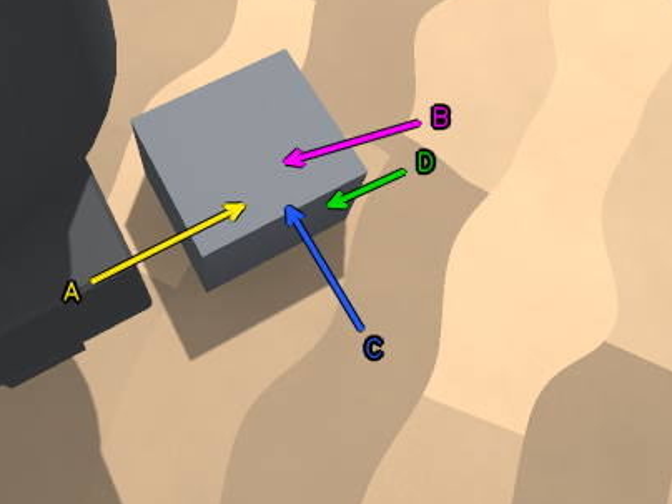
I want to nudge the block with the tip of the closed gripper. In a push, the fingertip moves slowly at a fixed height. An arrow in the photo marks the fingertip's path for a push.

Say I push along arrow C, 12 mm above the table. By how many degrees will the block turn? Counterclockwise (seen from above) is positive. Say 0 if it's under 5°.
6
